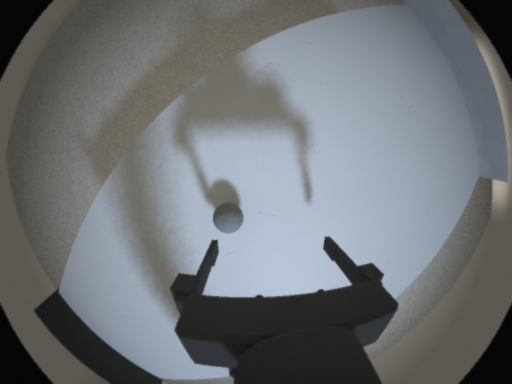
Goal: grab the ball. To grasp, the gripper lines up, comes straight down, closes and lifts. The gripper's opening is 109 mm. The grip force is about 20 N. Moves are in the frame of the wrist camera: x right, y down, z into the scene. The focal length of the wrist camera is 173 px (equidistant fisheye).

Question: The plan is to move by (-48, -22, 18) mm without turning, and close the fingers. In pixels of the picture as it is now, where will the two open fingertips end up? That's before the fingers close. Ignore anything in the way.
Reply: (180, 219) and (277, 220)

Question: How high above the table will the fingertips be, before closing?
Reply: 17 mm

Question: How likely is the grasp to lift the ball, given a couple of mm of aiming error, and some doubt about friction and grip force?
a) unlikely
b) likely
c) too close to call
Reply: b

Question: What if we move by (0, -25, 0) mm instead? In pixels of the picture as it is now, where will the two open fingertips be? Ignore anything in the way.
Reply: (217, 222) and (325, 219)

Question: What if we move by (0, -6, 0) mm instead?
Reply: (218, 239) and (324, 236)

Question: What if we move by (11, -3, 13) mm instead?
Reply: (230, 240) and (328, 236)

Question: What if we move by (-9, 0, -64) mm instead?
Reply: (187, 272) and (344, 267)
